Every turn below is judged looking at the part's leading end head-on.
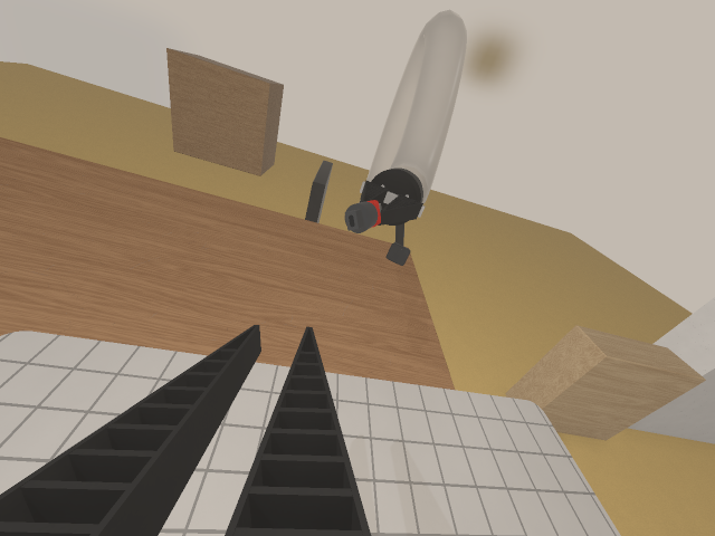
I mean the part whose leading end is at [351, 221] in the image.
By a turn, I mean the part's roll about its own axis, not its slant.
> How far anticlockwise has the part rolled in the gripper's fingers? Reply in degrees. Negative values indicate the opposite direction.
31
